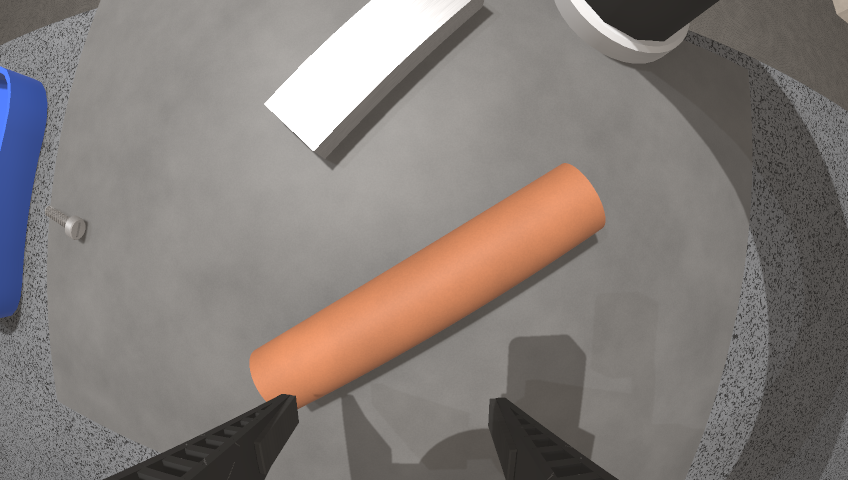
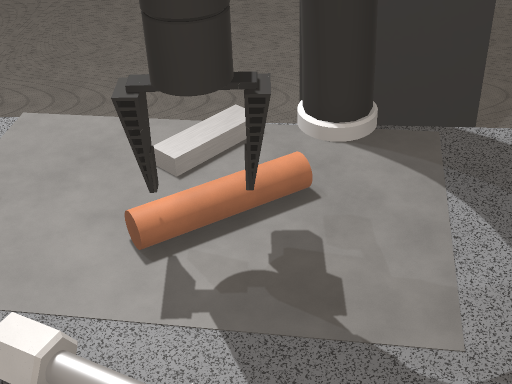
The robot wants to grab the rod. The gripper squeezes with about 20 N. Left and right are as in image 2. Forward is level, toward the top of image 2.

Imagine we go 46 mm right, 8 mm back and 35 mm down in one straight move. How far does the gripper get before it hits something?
All the way
